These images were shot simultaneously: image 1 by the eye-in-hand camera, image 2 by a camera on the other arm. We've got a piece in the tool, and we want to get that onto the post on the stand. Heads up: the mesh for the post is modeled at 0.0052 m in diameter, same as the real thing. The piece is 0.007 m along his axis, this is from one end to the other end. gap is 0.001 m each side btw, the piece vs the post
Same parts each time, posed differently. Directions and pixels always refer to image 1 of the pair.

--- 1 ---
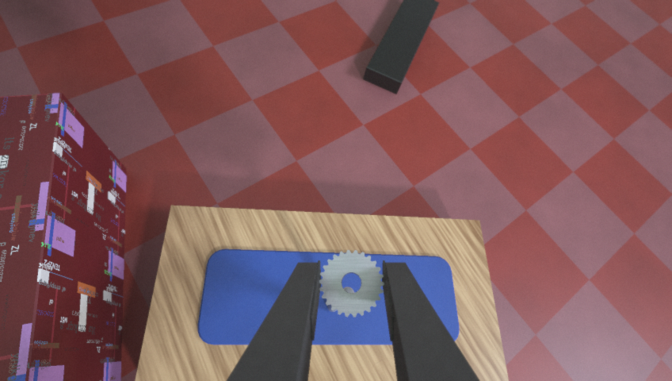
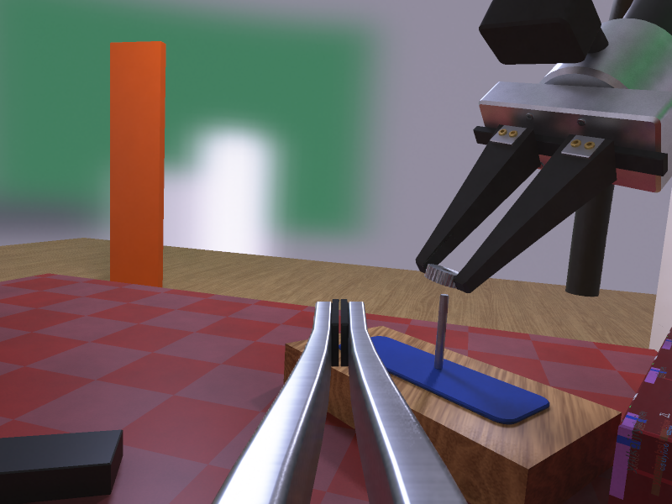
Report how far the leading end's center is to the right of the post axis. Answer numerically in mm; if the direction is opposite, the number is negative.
0
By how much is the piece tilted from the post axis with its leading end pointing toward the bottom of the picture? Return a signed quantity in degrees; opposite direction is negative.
-9
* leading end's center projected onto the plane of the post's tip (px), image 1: (347,286)
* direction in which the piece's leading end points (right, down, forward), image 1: [0.04, 0.27, 0.96]

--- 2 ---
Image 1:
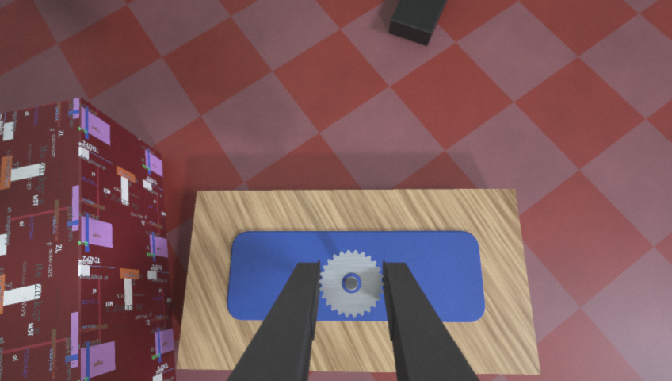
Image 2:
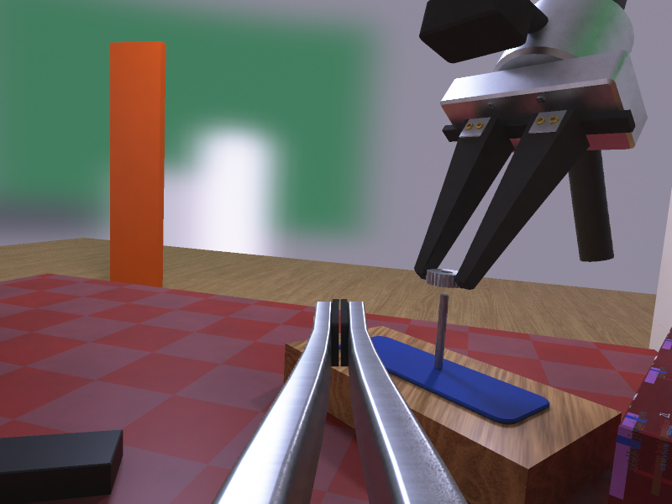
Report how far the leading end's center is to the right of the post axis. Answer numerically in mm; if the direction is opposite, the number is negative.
0
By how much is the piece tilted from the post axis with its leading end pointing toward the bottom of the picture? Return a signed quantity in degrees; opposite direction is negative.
0
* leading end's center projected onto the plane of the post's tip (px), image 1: (351,283)
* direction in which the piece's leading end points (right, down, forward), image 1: [0.04, 0.27, 0.96]

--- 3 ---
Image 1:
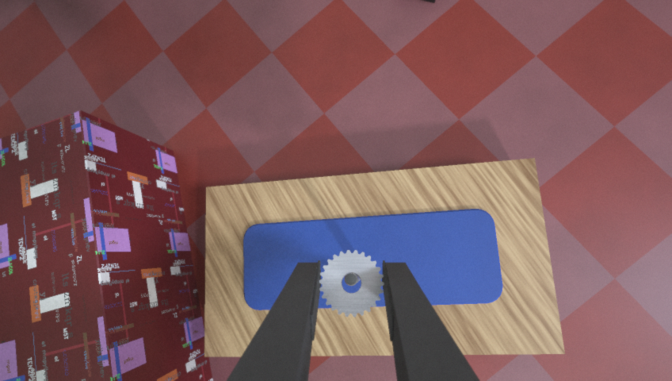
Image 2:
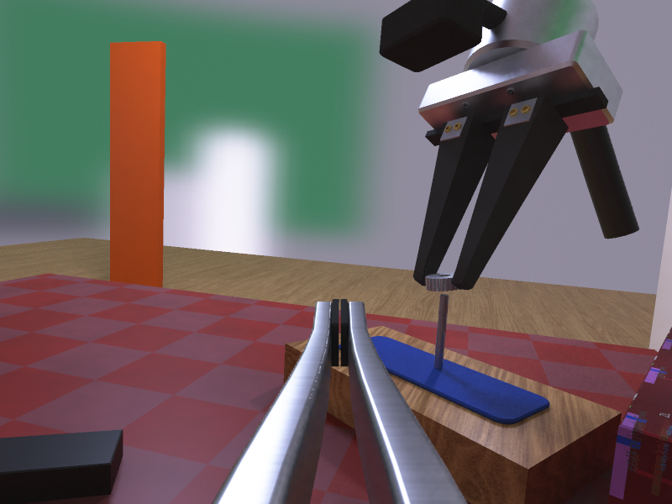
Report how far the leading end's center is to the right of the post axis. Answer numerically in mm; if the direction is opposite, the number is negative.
+1
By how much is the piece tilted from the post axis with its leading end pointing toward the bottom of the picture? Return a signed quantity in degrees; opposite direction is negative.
+6
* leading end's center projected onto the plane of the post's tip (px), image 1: (352,282)
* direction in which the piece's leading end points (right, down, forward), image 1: [0.04, 0.27, 0.96]
